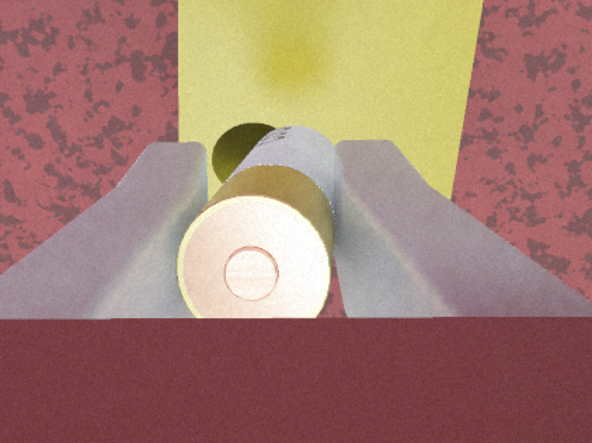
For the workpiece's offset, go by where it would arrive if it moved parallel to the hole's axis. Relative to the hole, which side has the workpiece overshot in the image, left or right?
Right
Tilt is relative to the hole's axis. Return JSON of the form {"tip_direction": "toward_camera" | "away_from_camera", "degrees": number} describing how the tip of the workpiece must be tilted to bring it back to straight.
{"tip_direction": "toward_camera", "degrees": 20}
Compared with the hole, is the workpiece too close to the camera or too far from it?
Too close
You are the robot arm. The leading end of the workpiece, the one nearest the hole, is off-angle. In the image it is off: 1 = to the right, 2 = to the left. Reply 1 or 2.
1
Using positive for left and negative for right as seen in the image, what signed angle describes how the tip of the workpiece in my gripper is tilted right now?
-6°
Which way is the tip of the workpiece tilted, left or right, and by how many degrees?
Right, 6 degrees
